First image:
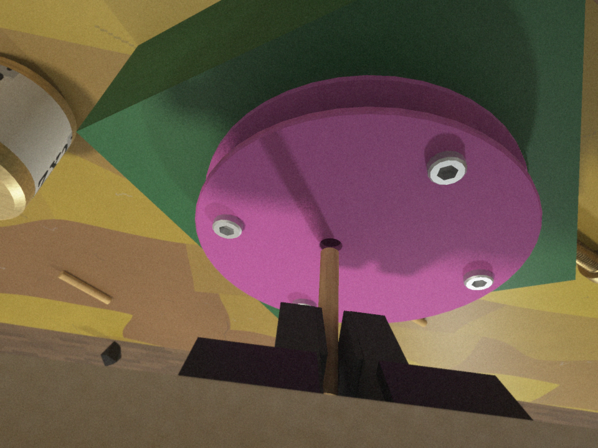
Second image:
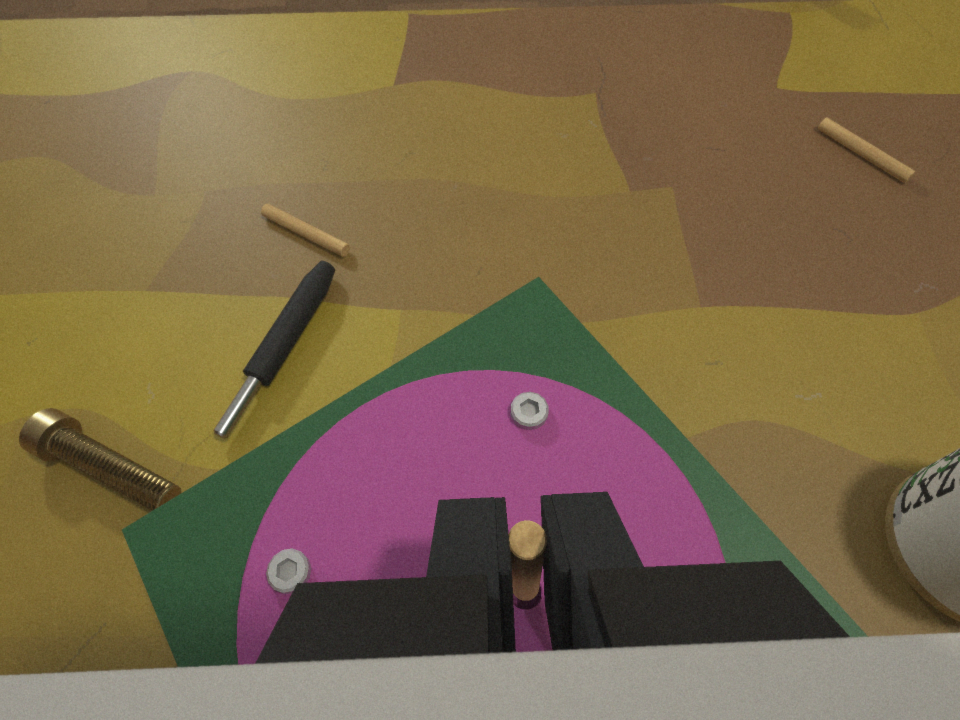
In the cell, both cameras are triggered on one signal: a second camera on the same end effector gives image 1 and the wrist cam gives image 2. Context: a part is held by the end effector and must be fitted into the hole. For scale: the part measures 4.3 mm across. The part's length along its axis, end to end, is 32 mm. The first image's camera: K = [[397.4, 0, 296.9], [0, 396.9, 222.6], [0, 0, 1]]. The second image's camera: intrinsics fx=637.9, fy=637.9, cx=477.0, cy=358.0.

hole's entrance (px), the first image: (330, 245)
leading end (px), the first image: (329, 252)
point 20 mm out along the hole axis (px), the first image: (326, 324)
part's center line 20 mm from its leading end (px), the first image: (327, 332)
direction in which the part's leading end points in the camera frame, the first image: [0.07, -0.77, 0.63]
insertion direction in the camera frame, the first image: [0.09, -0.77, 0.64]
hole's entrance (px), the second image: (524, 591)
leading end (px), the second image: (525, 586)
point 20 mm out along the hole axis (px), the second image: (528, 568)
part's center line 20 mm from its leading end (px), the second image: (526, 561)
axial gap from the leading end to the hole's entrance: 1.6 mm
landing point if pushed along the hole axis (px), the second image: (525, 587)
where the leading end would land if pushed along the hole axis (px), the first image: (330, 246)
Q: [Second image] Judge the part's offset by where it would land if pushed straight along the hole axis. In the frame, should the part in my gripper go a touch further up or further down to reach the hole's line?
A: down
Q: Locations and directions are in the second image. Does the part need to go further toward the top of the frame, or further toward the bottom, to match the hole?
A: Further toward the bottom
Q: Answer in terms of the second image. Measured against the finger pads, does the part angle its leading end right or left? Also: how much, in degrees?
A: right, 1.1°
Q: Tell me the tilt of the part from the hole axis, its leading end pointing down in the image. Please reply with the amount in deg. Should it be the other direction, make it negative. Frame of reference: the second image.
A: 0.0
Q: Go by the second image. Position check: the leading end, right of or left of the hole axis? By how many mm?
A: 0.0 mm
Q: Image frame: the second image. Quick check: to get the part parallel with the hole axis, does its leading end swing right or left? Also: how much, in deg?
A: left, 1.1°
